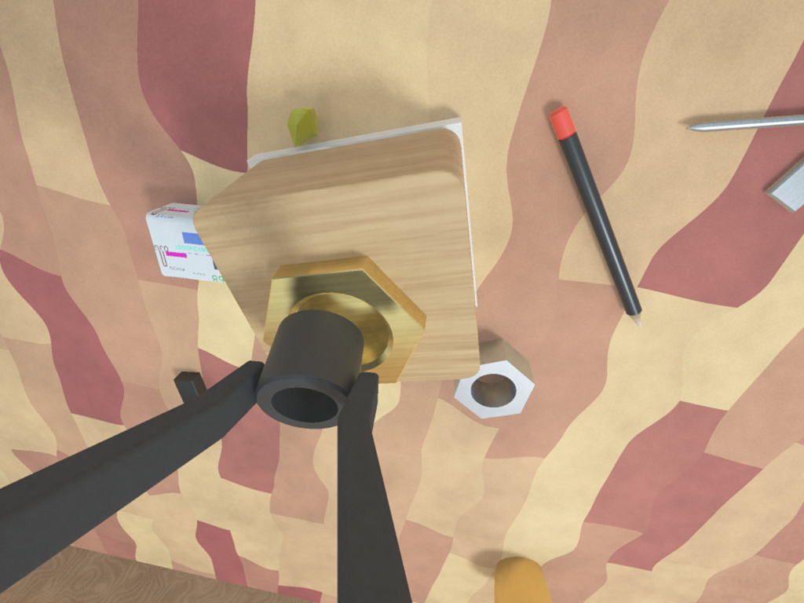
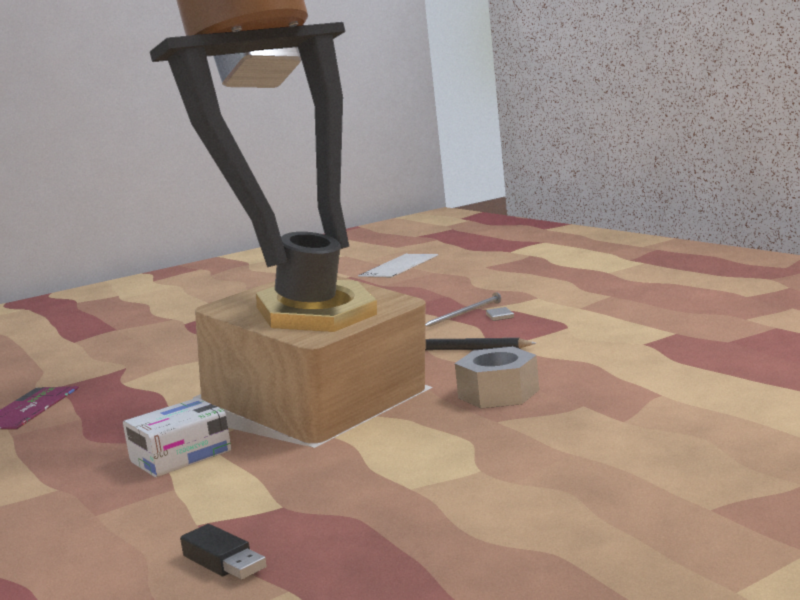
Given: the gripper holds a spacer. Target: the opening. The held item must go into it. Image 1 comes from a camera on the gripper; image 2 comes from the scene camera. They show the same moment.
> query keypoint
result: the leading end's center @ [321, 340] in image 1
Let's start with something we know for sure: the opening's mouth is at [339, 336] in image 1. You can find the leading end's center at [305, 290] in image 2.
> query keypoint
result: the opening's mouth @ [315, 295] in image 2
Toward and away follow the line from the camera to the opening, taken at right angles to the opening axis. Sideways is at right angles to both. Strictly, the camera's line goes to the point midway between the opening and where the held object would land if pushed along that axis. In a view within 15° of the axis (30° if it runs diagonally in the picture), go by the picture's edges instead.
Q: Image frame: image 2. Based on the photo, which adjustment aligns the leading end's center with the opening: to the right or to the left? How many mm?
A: right, 5.7 mm
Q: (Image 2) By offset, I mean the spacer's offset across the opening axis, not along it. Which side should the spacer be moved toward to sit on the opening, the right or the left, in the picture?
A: right
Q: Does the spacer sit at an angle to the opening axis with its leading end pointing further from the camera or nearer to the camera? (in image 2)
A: further
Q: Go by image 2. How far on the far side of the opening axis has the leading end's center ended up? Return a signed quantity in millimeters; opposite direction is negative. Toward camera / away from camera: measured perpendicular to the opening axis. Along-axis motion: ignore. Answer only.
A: -2.5
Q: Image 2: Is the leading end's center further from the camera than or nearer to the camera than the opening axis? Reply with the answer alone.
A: nearer
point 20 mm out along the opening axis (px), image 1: [325, 375]
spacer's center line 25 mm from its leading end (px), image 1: [307, 398]
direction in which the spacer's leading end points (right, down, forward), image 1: [0.03, -0.69, 0.72]
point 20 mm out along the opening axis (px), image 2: [314, 260]
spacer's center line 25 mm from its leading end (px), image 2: [309, 246]
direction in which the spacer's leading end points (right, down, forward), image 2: [-0.13, 0.92, 0.36]
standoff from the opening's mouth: 4.0 mm
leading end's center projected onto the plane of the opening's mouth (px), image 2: [305, 297]
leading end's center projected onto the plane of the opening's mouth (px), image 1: [324, 332]
